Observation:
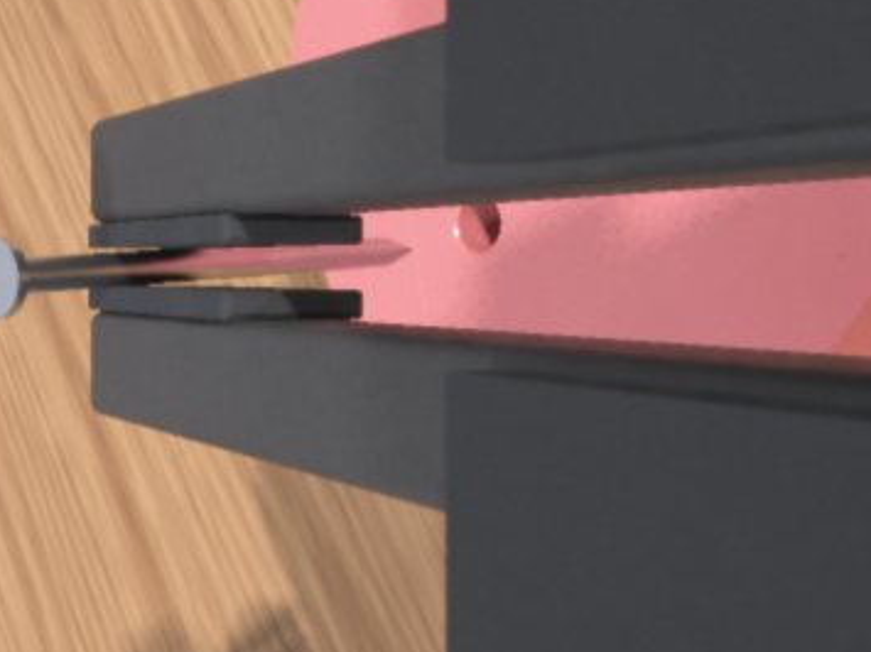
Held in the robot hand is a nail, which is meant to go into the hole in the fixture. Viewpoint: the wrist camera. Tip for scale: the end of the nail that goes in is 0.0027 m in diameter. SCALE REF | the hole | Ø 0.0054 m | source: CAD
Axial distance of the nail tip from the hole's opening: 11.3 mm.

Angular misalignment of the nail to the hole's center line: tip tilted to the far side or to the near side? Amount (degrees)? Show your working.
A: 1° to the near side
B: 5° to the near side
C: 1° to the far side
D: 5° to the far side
If it were straight, the nail would be seen about 42° from end-on
It's seen about 37° from end-on
Its rear end leans 42 - 37 = 5° to the near side, so its tip points to the far side
So: D

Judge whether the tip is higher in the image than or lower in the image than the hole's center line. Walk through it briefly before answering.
Tip at [410, 250], hole at [477, 223]
Gap along the axis ≈ 11.3 mm
Pushed straight in, it lands at [492, 251]
Its miss has a component of 27.0 px toward the bottom of the picture
Scale that way ≈ 10.61 px/mm
Offset = 27.0 / 10.61 = 2.5 mm
So: Lower

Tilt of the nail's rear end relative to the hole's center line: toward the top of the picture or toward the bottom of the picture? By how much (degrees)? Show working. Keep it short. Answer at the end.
Tip at [410, 250]
30 mm back along its center line: [181, 265]
If it were straight, that would be at [157, 248]
The difference has a component of 16.4 px toward the bottom of the picture
At about 12.59 px/mm, that's 16.4 / 12.59 = 1.3 mm
Its rear end leans asin(1.3 / 30) = 2° that way, so its tip points toward the top of the picture
So: Down, 2°

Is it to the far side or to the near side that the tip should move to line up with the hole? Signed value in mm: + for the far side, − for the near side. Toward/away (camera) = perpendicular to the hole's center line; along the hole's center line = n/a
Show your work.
Tip at [410, 250], hole at [477, 223]
Gap along the axis ≈ 11.3 mm
Pushed straight in, it lands at [492, 251]
Its miss has a component of 15.3 px to the near side
Scale that way ≈ 8.27 px/mm
Offset = 15.3 / 8.27 = 1.9 mm
So: 1.9
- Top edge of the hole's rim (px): [477, 195]
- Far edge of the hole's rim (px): [455, 223]
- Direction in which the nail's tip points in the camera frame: [0.69, -0.05, 0.72]
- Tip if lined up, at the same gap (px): [395, 221]
